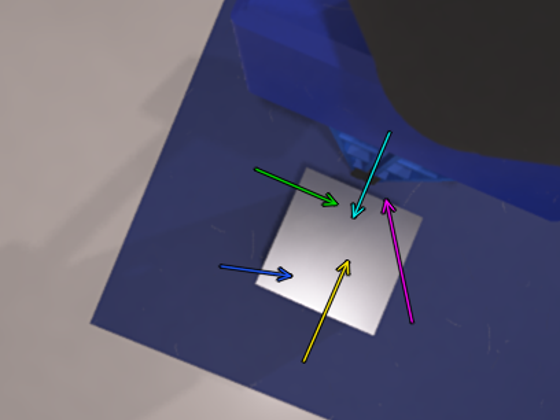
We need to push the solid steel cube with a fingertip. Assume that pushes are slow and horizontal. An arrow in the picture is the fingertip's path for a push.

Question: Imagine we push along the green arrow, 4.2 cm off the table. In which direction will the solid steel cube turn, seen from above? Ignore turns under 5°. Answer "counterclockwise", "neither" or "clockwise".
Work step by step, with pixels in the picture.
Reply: The push goes from (255, 169) to (335, 203).
In the picture, it goes mostly right.
The center of mass is at (334, 251).
The push's line passes above the center of mass.
Pushing right, above the center of mass, turns it clockwise.
Answer: clockwise
